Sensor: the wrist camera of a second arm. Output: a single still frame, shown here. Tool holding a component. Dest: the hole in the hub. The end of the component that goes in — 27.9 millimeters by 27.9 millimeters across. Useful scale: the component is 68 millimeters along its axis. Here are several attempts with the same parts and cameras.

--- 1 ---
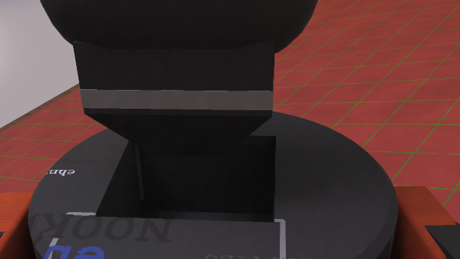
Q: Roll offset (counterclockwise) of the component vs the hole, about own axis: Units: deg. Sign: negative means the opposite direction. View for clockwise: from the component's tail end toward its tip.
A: 0
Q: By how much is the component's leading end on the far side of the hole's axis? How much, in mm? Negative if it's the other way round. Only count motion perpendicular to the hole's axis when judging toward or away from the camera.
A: 0
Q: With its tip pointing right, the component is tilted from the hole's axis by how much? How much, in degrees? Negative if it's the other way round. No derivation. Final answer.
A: 0
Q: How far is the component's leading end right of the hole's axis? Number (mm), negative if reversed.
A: 0
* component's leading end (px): [192, 140]

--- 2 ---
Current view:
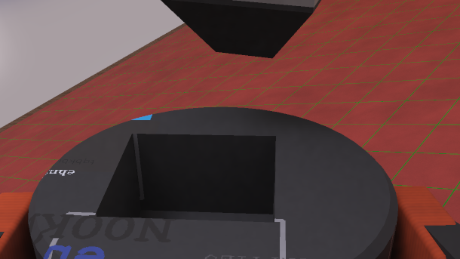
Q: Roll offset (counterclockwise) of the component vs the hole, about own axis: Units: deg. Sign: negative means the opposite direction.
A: -13
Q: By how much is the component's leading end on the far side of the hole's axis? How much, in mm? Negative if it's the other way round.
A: 25
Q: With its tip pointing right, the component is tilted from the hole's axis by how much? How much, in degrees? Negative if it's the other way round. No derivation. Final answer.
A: -2
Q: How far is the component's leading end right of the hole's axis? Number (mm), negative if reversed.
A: 12
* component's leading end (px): [251, 45]

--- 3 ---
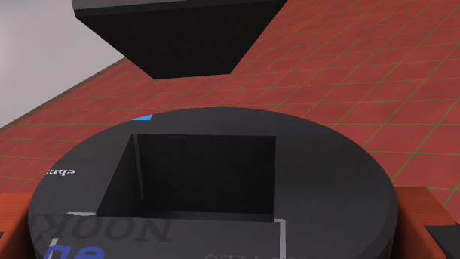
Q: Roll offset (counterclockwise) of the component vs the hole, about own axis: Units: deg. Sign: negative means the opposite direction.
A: 5
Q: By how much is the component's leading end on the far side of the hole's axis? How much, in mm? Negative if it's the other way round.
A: -2
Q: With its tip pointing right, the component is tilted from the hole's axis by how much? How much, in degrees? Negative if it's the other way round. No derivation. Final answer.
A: 3
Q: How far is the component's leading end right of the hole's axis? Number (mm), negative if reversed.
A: 1
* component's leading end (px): [193, 65]

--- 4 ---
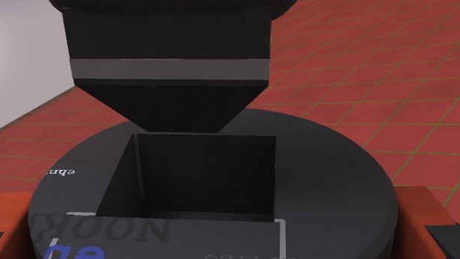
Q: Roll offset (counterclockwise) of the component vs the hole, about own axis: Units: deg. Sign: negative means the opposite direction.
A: 0
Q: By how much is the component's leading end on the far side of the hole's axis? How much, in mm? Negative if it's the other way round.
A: 0
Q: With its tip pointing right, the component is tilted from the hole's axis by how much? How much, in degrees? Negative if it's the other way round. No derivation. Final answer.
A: 0
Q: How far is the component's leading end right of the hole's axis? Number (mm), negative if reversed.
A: -1
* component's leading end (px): [187, 117]

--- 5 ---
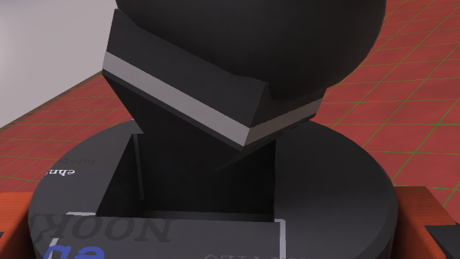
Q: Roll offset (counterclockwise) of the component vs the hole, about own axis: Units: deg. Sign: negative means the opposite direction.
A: -28
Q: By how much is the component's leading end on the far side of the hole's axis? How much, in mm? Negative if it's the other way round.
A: 2
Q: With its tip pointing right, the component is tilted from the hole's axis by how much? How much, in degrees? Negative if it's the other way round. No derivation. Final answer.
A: -18
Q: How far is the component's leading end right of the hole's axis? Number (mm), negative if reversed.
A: 1
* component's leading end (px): [196, 154]

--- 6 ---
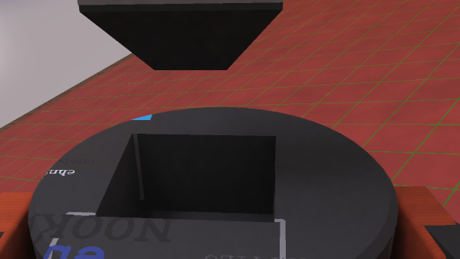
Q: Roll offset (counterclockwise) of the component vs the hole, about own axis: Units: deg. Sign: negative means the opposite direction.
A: 1
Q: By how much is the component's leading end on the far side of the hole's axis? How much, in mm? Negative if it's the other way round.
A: 2
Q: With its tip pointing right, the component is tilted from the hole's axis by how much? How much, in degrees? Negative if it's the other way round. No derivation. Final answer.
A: 0
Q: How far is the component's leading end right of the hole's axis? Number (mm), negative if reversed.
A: 1
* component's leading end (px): [194, 57]

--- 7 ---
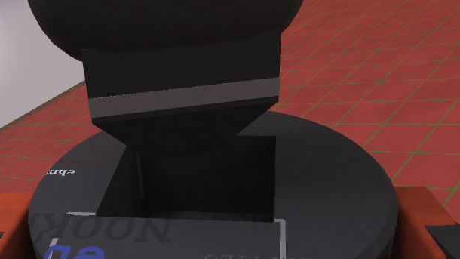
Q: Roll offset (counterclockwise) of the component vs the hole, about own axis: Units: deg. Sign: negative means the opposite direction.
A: 18
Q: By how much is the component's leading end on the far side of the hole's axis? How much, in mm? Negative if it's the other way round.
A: 1
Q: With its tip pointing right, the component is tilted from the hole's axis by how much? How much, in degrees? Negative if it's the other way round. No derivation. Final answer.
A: 0
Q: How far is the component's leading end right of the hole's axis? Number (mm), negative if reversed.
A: -3
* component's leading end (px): [177, 139]

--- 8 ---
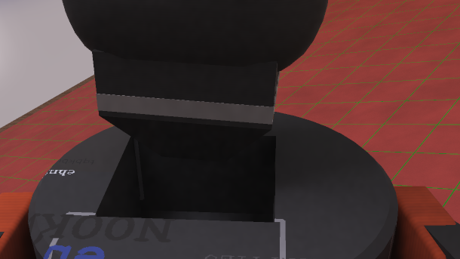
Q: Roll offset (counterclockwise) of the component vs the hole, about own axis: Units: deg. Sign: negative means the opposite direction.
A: -3
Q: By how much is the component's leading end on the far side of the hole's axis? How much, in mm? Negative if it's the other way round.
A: 6
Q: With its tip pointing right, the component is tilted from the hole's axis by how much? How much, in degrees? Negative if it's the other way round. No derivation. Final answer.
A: -2
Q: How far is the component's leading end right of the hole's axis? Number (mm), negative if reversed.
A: 1
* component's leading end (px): [198, 143]
